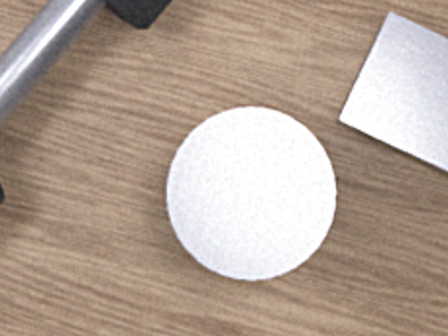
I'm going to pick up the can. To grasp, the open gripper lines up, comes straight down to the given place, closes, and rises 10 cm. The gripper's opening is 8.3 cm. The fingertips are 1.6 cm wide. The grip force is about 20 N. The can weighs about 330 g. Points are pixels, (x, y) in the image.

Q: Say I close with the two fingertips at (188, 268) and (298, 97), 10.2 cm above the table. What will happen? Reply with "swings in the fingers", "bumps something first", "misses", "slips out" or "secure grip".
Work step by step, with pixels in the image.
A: Way in: clear.
The fingers overlap it by 2.0 cm from their tips.
Width at the pads: 6.5 cm
Once gripped, the pads press on it head-on.
Weight: about 330 g
Center of mass: (249, 193), 0.4 cm horizontally from the middle of where it's gripped
The pads can hold that.
Answer: secure grip
